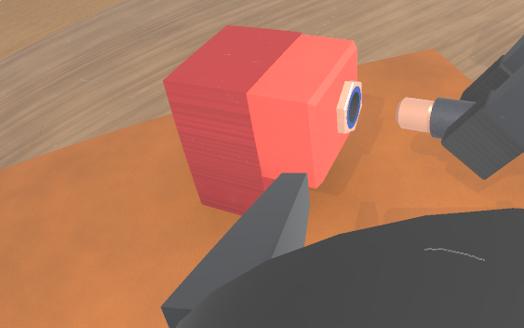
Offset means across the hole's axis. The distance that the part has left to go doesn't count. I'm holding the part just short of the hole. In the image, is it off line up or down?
up
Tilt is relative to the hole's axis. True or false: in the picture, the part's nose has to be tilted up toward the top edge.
True
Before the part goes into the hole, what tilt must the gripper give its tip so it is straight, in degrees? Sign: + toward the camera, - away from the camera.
+13°
